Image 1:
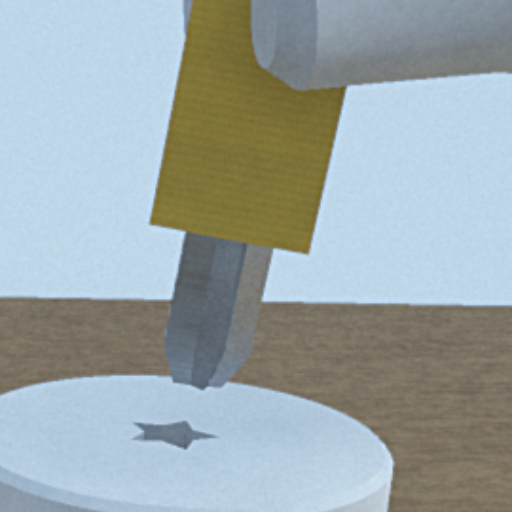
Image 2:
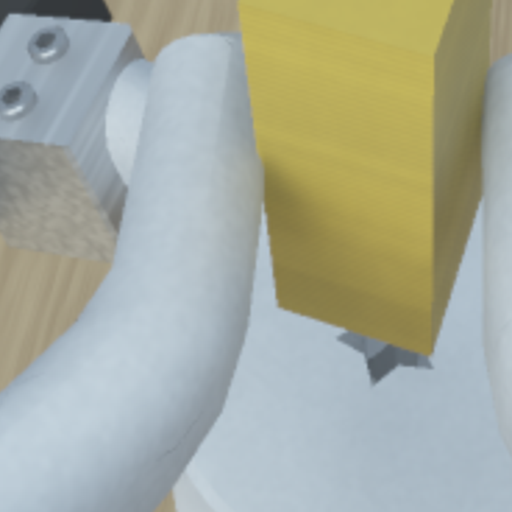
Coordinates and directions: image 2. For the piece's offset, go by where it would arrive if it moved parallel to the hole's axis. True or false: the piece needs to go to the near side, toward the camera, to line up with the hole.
False

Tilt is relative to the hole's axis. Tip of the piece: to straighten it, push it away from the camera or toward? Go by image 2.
Toward

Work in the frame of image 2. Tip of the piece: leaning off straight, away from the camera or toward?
Away
